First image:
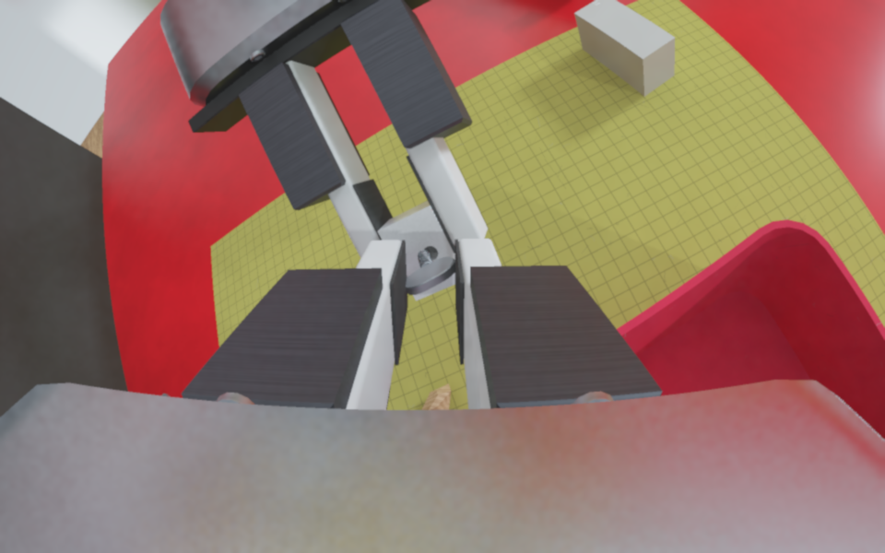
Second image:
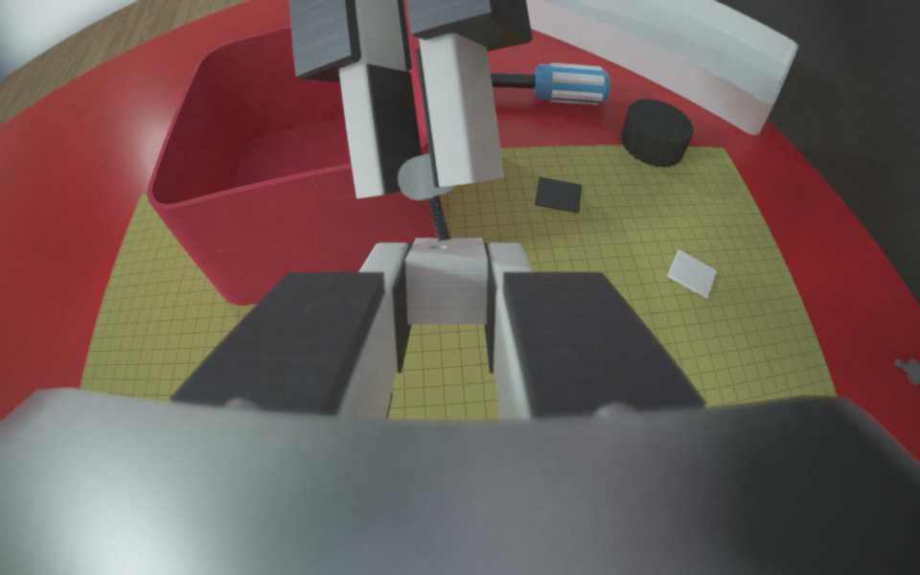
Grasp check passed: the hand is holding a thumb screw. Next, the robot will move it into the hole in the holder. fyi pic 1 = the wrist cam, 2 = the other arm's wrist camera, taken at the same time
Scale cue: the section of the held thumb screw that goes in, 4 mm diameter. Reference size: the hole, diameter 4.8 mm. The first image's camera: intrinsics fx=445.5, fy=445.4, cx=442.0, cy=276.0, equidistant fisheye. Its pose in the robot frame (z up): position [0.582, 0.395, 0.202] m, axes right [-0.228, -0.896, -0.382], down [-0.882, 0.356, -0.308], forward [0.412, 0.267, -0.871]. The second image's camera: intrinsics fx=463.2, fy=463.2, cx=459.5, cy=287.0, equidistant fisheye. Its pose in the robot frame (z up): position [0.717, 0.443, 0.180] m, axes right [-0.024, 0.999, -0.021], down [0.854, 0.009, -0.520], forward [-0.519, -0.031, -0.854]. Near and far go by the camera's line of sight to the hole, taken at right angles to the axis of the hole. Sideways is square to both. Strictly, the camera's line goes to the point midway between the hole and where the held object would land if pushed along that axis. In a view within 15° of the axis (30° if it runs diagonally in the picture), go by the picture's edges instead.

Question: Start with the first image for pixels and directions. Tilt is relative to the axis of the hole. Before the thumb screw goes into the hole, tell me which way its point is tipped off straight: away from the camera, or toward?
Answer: Away
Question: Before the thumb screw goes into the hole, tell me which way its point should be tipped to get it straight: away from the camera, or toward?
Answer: Toward
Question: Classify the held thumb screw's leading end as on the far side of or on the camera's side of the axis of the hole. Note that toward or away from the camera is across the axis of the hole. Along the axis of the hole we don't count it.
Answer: far side
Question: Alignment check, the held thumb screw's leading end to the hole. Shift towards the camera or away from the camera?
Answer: towards
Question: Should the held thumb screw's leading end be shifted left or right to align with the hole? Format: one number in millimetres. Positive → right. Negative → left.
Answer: 2
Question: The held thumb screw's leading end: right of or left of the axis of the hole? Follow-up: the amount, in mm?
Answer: left, 2 mm
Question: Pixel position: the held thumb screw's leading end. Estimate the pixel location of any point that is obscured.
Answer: (423, 255)
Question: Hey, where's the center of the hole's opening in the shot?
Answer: (430, 253)
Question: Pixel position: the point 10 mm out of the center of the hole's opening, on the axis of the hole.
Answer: (425, 264)
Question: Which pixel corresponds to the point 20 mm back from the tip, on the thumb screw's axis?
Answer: (431, 279)
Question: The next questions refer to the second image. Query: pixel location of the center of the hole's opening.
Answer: (437, 247)
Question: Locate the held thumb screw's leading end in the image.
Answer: (444, 240)
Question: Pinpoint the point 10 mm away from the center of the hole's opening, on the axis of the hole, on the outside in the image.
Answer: (437, 208)
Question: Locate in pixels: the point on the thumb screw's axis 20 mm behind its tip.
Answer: (425, 165)
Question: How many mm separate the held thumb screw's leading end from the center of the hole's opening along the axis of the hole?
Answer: 2 mm
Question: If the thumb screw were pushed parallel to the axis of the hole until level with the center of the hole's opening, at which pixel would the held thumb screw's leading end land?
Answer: (444, 247)
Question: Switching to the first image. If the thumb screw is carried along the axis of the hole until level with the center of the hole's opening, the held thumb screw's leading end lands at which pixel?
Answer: (424, 253)
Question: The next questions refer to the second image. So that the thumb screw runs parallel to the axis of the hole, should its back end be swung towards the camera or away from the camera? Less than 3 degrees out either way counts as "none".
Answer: towards
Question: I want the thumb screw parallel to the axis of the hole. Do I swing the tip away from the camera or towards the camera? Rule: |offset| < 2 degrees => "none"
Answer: away
